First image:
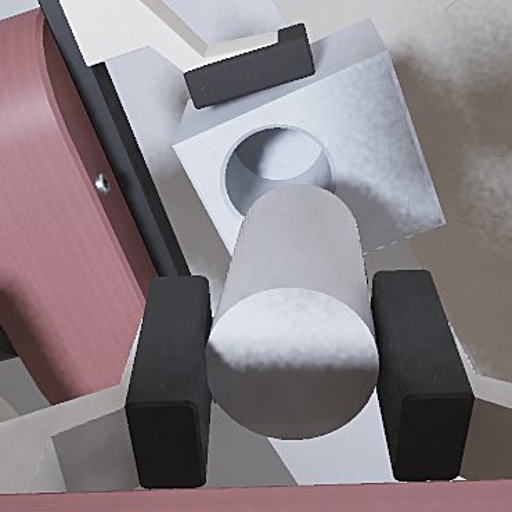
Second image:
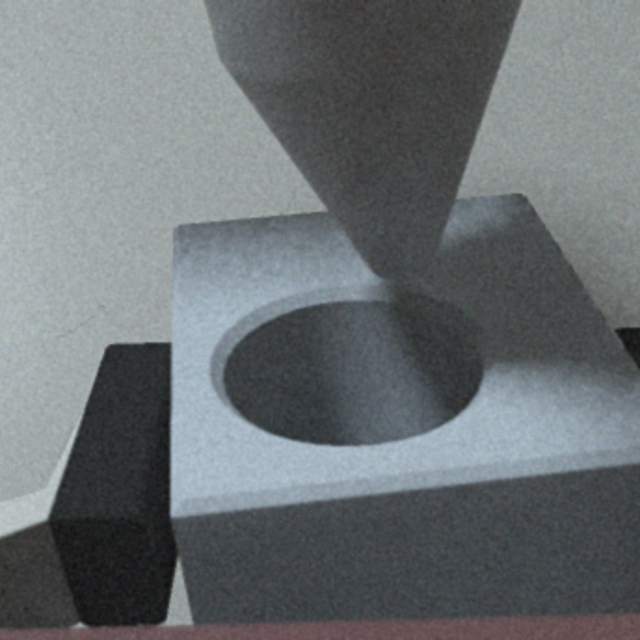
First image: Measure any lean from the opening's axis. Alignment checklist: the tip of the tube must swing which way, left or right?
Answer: left
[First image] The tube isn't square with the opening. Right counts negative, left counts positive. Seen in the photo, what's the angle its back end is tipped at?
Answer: 2°
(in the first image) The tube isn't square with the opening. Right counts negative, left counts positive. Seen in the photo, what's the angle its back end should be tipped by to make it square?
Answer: -2°
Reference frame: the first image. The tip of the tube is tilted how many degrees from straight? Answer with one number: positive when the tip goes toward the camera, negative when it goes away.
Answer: -7°
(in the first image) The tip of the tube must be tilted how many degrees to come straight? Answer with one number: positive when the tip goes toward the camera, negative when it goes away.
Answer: +7°
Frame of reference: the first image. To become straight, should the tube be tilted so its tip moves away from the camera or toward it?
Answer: It should be tilted so its tip moves toward the camera.
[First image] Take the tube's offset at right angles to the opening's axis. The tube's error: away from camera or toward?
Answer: Away from the camera.
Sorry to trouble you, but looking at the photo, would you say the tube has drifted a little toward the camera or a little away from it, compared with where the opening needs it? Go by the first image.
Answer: away
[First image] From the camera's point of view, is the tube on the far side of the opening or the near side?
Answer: The far side
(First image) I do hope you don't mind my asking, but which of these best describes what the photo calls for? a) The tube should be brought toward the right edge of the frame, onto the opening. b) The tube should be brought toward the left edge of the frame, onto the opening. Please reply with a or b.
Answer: b
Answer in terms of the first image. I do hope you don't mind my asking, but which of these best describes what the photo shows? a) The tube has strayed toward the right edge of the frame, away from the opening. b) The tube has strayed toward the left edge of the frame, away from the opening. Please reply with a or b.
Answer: a
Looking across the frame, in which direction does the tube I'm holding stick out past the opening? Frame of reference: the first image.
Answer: To the right.
